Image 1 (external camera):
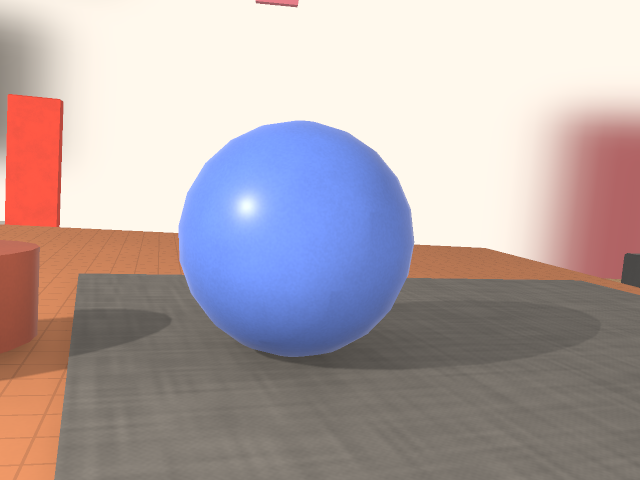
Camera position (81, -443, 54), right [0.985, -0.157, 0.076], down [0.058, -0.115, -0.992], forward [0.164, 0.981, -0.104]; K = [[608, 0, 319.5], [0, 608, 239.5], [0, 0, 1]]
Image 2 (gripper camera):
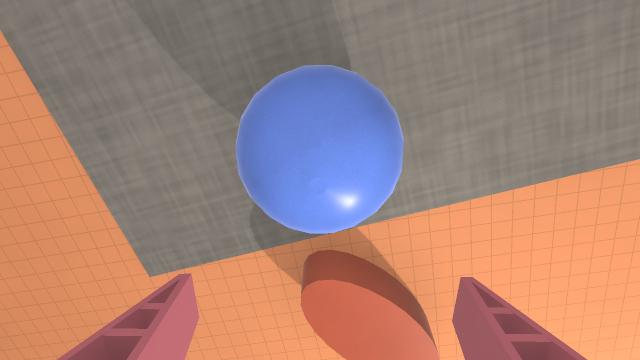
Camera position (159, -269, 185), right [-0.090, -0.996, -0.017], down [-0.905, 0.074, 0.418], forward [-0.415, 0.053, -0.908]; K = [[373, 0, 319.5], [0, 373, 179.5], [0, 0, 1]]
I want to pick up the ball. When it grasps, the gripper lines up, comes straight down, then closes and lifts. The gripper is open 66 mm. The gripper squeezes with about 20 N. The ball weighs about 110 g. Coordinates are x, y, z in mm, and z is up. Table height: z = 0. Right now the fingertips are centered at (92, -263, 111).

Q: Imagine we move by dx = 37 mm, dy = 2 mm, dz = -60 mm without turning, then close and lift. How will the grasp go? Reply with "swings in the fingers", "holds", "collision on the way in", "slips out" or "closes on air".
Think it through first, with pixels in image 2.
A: Open fingertips: (219, 99) and (402, 99)
Their height above the table: 51 mm
Way in: clear.
The fingers overlap it by 14 mm from their tips.
They meet a corner or a slope.
That's too steep for friction to hold.
Answer: slips out
